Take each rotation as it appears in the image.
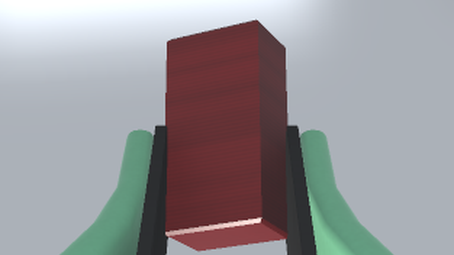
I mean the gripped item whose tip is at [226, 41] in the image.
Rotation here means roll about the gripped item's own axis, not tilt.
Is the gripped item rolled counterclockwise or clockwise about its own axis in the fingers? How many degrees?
26° counterclockwise
